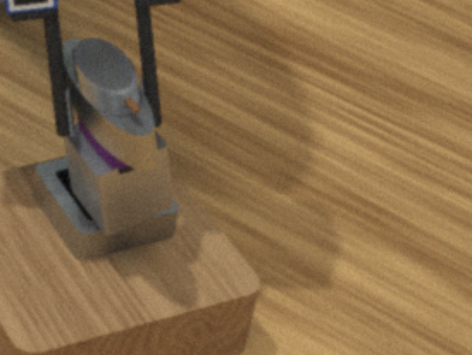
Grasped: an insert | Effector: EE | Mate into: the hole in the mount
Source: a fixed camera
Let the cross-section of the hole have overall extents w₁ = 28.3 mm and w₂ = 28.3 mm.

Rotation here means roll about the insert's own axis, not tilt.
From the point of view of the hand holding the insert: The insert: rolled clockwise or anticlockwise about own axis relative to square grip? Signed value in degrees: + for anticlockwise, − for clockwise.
26

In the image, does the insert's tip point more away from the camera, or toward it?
away

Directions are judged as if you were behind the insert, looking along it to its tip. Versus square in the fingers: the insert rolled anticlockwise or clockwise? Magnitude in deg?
anticlockwise, 26 degrees

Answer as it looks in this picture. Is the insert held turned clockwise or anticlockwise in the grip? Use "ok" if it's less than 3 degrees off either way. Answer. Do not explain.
anticlockwise
